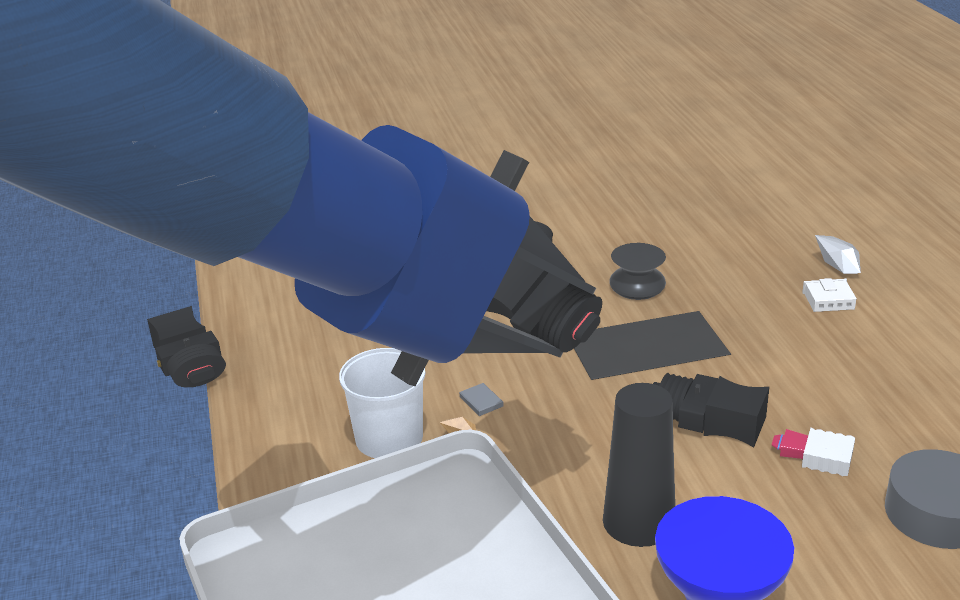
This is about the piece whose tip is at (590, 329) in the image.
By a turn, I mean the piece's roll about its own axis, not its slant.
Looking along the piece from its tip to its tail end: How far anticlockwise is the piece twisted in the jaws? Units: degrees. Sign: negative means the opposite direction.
-20.8
